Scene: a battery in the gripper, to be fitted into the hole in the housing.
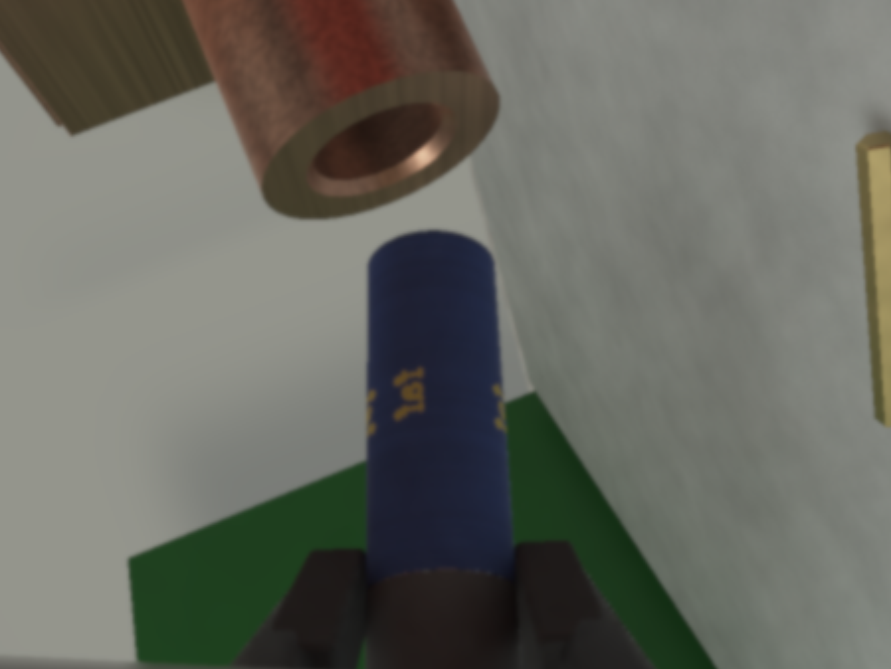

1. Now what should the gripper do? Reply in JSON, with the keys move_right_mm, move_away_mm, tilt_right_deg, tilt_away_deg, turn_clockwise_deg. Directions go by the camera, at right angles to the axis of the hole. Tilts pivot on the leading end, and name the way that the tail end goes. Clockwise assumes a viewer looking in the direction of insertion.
{"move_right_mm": 0.3, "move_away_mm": -1.1, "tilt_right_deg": 18, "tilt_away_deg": 18, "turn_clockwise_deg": 0}
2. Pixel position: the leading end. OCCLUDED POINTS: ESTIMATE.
(431, 267)
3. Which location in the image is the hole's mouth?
(382, 152)
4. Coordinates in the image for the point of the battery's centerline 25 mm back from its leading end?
(435, 423)
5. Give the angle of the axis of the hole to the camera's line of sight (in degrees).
64.6°
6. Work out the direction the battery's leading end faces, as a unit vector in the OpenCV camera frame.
[-0.02, -0.88, 0.47]
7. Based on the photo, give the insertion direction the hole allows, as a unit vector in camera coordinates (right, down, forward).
[-0.38, -0.90, 0.21]
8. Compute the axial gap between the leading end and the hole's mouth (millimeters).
18.7 mm
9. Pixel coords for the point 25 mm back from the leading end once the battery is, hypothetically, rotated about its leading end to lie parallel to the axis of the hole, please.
(500, 425)
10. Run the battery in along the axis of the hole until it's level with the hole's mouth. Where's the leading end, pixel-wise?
(382, 155)
